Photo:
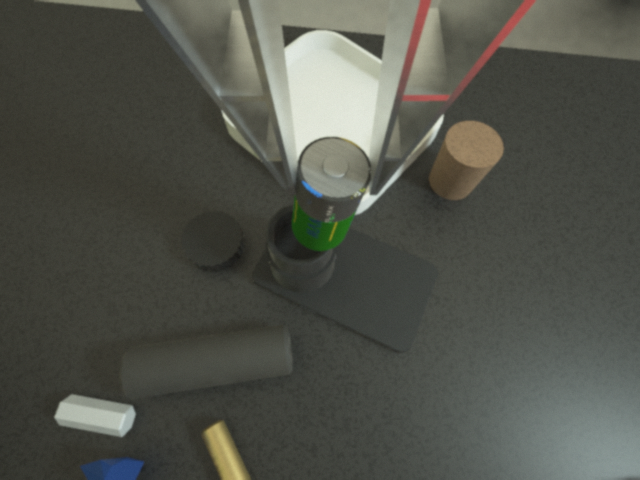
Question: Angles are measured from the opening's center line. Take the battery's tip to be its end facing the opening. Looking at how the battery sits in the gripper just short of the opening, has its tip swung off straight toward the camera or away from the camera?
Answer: Its tip has swung 2° away from the camera.
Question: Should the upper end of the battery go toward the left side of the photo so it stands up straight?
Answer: Yes
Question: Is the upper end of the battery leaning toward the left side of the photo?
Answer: No
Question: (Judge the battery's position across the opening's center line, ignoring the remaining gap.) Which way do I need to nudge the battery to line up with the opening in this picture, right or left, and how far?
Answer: Left, 9.4 mm
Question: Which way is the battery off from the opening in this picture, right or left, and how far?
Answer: Right, 9.4 mm
